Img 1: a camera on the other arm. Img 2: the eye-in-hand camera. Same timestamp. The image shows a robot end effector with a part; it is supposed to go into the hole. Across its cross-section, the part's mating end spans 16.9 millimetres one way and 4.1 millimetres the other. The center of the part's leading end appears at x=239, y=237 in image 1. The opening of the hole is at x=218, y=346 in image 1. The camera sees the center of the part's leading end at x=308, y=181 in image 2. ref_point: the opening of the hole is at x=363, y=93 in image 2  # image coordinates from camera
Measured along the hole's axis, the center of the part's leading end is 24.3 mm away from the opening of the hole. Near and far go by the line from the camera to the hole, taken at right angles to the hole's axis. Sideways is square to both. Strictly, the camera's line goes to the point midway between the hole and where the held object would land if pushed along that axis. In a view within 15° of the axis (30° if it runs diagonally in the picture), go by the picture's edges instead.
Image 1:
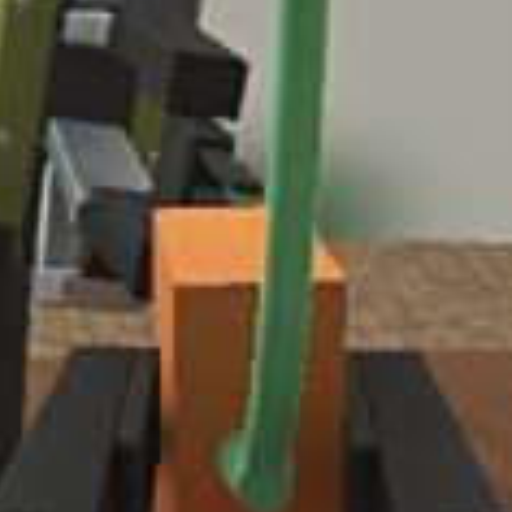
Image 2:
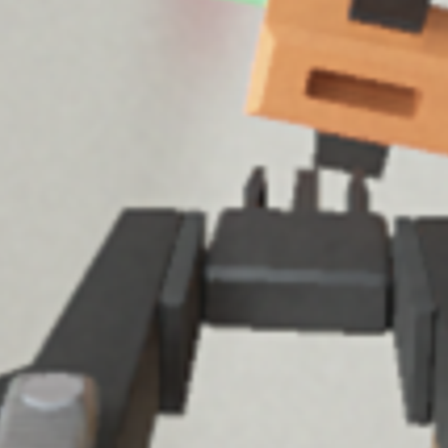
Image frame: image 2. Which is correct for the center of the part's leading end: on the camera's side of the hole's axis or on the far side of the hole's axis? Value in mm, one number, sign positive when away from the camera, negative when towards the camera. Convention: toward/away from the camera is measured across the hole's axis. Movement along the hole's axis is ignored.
3.9
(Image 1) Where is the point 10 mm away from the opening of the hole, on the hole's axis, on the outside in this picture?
x=210, y=320
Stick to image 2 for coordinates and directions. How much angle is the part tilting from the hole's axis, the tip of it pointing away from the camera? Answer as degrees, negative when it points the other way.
8
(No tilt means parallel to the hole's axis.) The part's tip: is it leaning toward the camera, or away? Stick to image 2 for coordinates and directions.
away
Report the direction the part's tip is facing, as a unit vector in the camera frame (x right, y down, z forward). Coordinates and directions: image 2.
[0.07, -0.17, 0.98]
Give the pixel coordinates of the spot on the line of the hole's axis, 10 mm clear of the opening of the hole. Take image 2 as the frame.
x=364, y=117
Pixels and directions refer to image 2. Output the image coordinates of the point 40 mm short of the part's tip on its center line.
x=296, y=292
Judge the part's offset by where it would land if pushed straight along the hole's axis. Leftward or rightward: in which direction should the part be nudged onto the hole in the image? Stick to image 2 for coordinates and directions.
Rightward
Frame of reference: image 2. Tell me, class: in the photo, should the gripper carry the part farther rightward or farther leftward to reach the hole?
It should carry it farther rightward.
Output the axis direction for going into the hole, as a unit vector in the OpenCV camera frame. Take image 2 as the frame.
[0.07, -0.30, 0.95]
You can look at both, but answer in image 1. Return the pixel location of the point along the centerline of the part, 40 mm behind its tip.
x=178, y=169
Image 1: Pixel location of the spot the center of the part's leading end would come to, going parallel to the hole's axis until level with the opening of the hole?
x=265, y=289
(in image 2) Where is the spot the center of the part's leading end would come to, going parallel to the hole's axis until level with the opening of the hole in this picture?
x=311, y=116
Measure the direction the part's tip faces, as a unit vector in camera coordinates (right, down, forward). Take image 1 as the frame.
[0.19, 0.19, -0.96]
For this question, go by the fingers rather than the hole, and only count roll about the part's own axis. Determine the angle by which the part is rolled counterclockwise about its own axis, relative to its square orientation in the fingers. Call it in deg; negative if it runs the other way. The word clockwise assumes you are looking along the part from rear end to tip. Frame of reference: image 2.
0
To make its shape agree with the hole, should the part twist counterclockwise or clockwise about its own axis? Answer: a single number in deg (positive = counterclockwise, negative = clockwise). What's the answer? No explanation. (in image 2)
-11
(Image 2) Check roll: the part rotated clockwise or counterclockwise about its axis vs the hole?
counterclockwise
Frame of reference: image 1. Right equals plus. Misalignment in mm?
7.7 mm
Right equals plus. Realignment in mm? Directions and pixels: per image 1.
-7.7 mm
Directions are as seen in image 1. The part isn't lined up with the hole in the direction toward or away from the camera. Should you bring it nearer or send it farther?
Farther
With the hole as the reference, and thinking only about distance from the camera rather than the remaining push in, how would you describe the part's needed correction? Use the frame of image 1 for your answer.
Further from the camera
